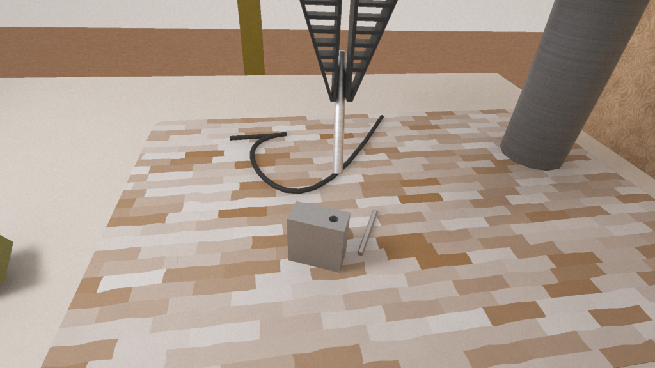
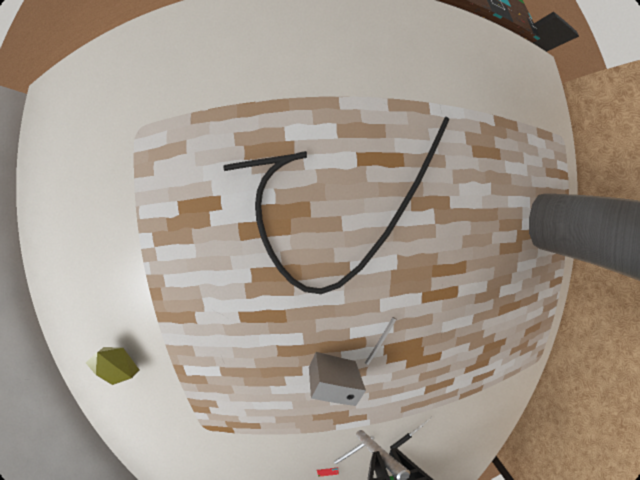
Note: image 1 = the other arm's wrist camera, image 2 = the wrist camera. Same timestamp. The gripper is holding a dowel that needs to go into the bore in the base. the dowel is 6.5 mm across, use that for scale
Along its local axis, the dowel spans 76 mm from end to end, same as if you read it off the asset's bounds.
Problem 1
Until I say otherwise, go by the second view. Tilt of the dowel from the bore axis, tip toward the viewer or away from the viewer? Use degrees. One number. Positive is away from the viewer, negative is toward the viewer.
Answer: 34

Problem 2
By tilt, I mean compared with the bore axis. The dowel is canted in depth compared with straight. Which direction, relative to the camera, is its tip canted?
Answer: Away from the camera

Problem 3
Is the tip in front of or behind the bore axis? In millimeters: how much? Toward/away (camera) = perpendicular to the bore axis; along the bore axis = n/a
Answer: Behind, 1.0 mm

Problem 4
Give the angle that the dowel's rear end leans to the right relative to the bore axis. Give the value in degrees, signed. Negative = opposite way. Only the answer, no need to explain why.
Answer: 11
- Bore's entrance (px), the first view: (333, 219)
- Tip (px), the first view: (337, 173)
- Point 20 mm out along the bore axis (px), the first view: (335, 197)
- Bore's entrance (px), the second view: (350, 397)
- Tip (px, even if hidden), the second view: (360, 433)
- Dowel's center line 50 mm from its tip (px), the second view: (384, 457)
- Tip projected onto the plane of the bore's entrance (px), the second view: (350, 397)
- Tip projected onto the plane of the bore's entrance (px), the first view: (333, 220)

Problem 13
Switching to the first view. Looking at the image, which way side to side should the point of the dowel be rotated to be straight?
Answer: Left

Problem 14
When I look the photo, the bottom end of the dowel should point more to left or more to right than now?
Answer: left
